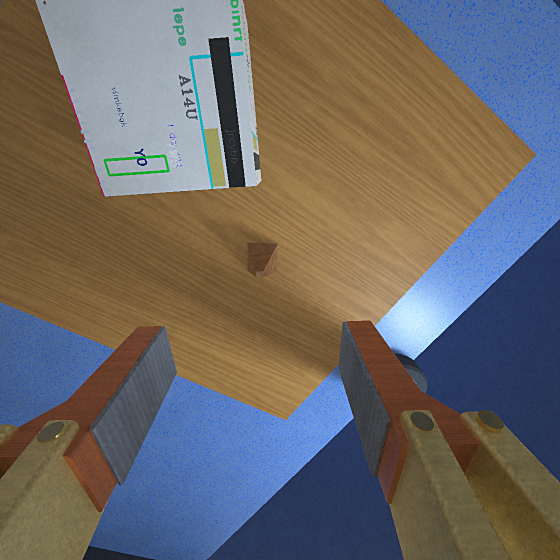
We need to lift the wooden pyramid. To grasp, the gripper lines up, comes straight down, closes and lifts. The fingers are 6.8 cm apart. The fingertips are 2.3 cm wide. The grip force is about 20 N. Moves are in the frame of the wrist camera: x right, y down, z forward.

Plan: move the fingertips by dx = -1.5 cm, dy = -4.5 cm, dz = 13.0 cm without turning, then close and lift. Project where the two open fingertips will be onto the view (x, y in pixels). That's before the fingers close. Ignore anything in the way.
[216, 262] and [289, 260]

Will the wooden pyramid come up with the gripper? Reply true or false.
true

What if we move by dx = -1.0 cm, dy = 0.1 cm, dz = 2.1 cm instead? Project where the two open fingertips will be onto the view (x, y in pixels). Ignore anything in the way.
[169, 340] and [309, 336]

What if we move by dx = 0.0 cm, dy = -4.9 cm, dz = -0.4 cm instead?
[167, 227] and [342, 222]
